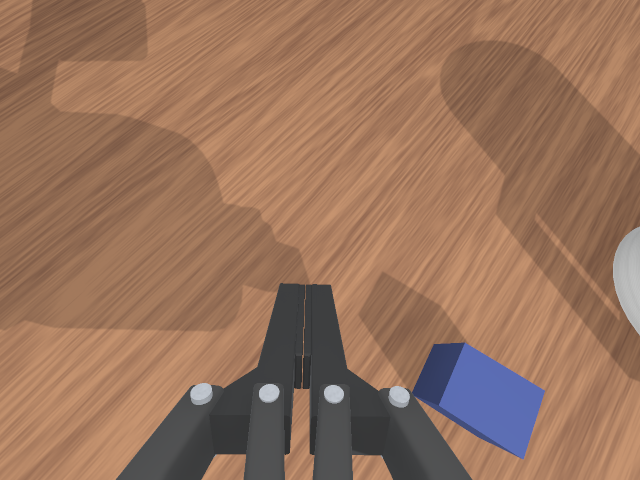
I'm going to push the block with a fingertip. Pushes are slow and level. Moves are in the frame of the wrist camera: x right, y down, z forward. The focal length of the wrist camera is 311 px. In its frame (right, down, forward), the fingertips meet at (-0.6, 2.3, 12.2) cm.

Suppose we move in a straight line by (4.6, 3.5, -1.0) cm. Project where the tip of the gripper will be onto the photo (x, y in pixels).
(431, 401)

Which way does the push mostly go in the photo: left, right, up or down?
right

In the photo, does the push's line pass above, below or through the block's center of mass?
Below it

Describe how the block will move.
It slides, and turns counterclockwise by about 40° (seen from above).

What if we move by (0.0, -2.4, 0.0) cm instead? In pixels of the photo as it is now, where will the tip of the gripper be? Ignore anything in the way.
(305, 236)

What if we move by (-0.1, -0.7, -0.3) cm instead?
(300, 282)
